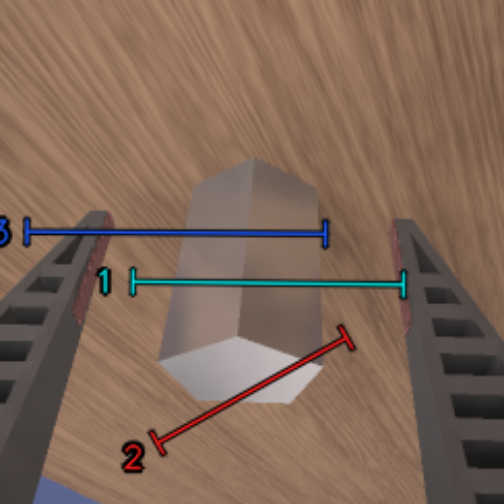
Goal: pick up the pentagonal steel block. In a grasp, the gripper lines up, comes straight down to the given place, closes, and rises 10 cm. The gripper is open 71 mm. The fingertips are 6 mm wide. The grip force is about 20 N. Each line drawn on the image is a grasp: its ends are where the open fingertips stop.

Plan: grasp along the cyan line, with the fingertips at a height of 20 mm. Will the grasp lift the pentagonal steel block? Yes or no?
Yes
